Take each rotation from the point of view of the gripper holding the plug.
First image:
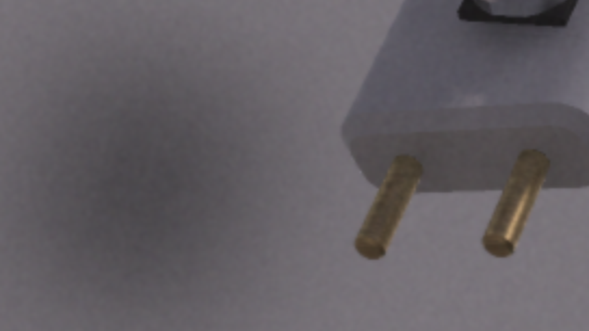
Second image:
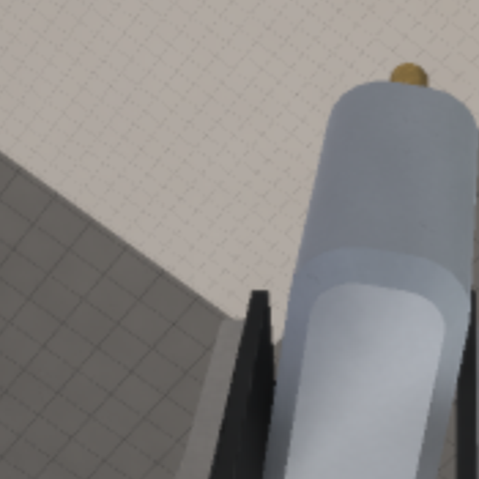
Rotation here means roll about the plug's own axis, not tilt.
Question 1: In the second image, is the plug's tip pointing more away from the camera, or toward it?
away
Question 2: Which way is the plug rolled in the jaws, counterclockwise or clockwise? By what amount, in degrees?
clockwise, 9.7°
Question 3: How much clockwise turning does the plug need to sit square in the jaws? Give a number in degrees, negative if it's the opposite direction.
-9.7
